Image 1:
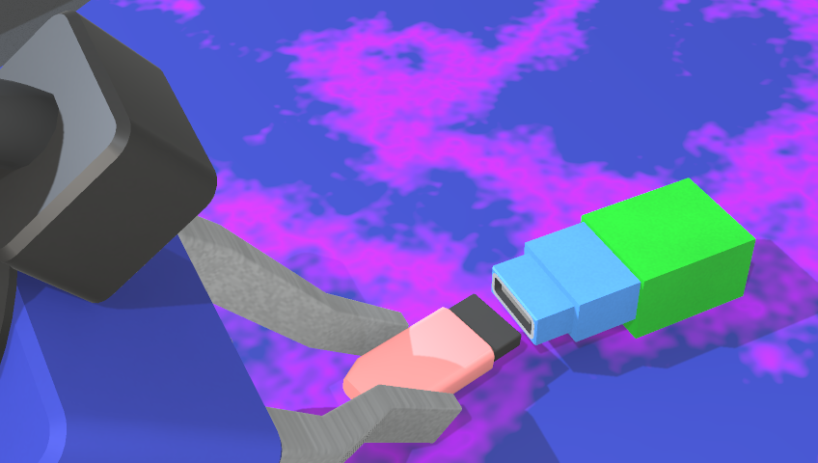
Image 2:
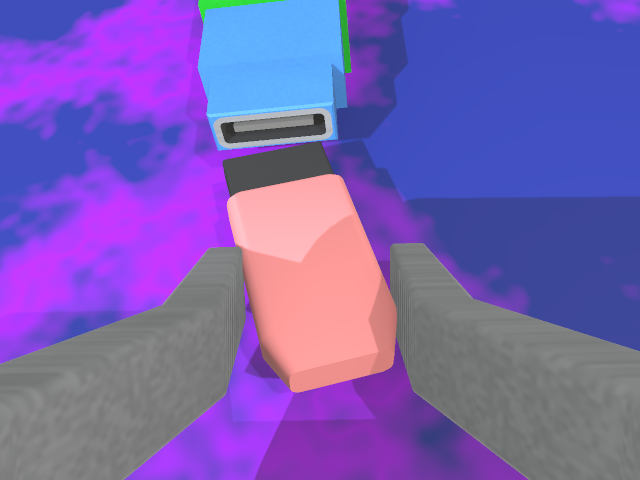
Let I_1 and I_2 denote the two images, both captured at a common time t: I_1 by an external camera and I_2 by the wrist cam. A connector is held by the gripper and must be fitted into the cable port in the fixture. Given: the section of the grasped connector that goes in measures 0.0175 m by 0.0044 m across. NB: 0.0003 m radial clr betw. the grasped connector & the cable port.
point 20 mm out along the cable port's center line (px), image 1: (441, 332)
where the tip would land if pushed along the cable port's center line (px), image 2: (273, 142)
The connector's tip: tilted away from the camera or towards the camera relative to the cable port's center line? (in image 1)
away
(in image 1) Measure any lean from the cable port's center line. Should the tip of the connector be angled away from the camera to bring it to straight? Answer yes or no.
no
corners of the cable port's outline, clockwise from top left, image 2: (219, 123), (323, 112), (326, 134), (225, 143)
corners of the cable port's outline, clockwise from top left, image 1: (495, 276), (532, 321), (531, 335), (494, 290)
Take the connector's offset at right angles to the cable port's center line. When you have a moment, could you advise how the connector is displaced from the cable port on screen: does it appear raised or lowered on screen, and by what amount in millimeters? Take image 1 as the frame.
Lowered, 1.7 mm
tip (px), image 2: (272, 158)
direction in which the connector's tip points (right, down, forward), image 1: [0.76, -0.42, 0.50]
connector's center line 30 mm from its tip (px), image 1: (405, 376)
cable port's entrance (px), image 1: (512, 305)
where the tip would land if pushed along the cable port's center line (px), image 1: (511, 313)
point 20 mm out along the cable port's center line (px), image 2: (270, 217)
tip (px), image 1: (496, 318)
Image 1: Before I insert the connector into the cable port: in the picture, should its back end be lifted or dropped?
Lifted
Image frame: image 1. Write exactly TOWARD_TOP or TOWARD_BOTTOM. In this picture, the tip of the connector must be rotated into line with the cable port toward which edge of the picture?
TOWARD_BOTTOM
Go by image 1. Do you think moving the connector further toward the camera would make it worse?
No
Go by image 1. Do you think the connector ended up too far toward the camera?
No
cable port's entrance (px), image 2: (273, 128)
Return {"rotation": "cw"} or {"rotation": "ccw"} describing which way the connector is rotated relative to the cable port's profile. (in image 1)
{"rotation": "cw"}
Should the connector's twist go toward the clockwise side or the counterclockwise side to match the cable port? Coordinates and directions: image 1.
counterclockwise
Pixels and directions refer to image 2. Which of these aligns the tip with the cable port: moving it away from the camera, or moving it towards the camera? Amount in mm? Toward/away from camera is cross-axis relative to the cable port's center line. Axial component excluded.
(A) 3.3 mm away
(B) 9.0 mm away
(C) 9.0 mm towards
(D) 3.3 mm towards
D
